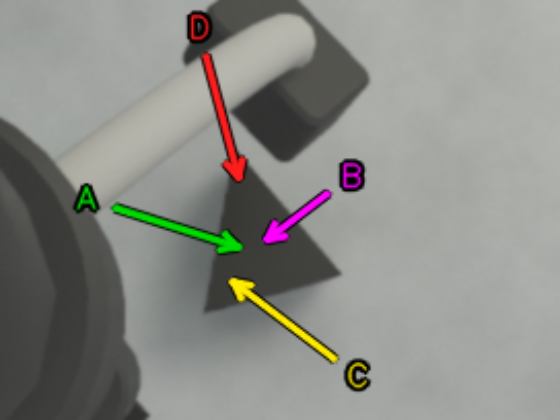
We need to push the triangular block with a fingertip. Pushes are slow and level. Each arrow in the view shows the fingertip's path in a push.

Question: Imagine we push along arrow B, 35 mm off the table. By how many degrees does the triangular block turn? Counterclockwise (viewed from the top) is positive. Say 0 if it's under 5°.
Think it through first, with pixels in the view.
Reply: The push goes from [327, 193] to [267, 239].
In the view, it goes mostly left.
The center of mass is at [257, 249].
The push's line passes through the center of mass.
Pushing left, through the center of mass, slides it with almost no turn.
Answer: 0
